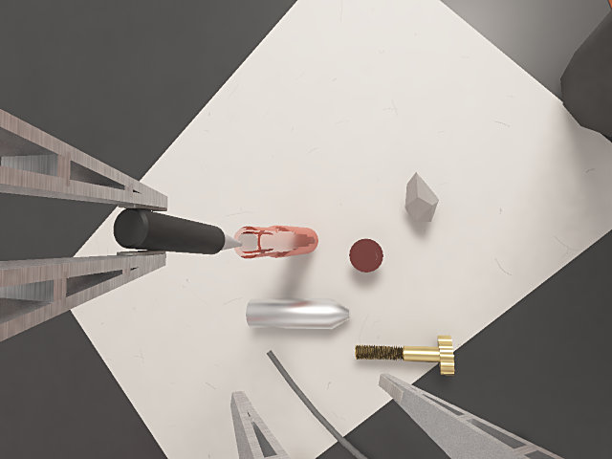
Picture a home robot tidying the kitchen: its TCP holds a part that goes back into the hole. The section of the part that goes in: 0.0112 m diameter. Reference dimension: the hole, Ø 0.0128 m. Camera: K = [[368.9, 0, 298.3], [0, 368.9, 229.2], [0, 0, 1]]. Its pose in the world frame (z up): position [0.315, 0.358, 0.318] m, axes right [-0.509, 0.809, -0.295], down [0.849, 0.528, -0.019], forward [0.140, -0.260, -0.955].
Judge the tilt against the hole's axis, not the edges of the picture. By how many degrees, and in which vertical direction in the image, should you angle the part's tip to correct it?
5° up
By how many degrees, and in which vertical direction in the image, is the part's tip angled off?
5° down
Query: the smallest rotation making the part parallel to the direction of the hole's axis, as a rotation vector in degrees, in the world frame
[-1, 5, 0]
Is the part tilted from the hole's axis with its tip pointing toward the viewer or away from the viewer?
away
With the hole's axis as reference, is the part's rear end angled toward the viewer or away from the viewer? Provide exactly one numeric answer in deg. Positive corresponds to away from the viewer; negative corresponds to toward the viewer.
-2
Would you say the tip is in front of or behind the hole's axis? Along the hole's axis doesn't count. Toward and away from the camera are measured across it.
in front
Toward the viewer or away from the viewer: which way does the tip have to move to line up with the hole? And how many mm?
away, 1.1 mm
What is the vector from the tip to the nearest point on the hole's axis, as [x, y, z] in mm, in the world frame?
[-0.2, -1.4, 0.0]
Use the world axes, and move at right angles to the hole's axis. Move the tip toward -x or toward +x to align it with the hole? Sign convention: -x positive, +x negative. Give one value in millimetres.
0.2
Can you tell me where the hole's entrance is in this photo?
(247, 242)
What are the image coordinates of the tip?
(240, 244)
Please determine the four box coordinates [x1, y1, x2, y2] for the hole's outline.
[237, 231, 257, 253]
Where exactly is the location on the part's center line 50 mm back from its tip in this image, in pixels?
(191, 237)
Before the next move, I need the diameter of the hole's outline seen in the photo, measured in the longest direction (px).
22 px
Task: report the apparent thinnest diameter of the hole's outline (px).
20 px
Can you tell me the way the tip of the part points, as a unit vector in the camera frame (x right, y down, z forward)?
[0.26, 0.10, 0.96]
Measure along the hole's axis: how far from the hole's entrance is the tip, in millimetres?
11.1 mm
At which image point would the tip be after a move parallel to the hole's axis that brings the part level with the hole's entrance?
(249, 244)
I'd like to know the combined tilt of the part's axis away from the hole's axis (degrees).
5°
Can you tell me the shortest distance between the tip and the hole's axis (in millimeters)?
1.4 mm
